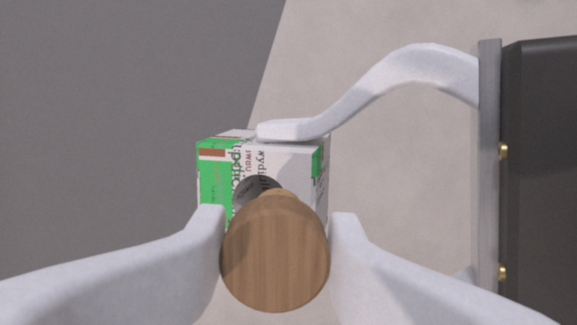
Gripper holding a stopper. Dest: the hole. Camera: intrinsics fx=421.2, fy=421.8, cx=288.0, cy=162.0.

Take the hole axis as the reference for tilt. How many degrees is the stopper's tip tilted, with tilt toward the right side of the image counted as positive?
-12°
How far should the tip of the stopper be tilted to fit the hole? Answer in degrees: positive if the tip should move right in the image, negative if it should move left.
+12°
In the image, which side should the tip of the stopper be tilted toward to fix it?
Right
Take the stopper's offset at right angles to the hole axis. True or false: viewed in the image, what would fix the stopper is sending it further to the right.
False
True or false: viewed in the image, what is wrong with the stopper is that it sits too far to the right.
True
